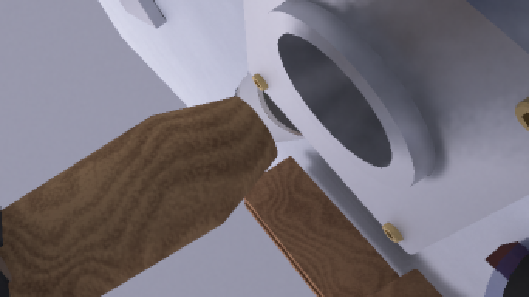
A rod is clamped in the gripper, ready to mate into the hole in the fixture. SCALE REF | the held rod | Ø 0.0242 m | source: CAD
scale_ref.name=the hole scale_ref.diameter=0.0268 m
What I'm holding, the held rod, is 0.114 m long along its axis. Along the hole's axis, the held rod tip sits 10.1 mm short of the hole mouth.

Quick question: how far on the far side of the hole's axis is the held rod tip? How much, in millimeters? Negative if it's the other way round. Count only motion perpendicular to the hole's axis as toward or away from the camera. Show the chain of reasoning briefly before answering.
Leading end at [253, 127], hole at [330, 100]
Gap along the axis ≈ 10.1 mm
Pushed straight in, it lands at [302, 95]
Its miss has a component of 19.1 px away from the camera
Scale that way ≈ 1.66 px/mm
Offset = 19.1 / 1.66 = 11.5 mm
Answer: 11.5

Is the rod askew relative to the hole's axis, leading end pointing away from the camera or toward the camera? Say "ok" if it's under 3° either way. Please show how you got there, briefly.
If it were straight, the rod would be seen about 81° from end-on
It's seen about 74° from end-on
Its rear end leans 81 - 74 = 7° toward the camera, so its leading end points away from the camera
Answer: away

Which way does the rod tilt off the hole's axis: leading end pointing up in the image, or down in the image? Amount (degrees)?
down, 2°

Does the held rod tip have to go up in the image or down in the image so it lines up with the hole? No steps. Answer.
down
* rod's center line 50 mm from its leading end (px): [28, 265]
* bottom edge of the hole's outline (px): [383, 167]
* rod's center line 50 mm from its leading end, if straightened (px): [38, 270]
